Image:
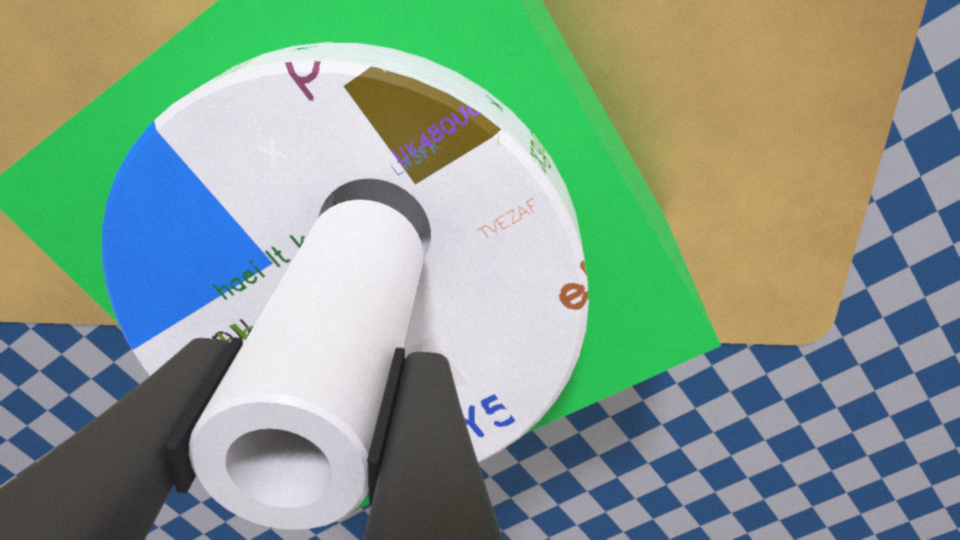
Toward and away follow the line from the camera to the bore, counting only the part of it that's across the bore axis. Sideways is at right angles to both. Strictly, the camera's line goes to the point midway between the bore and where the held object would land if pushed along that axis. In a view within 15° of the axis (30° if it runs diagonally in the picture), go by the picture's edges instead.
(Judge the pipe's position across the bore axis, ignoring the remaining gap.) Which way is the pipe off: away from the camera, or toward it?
away
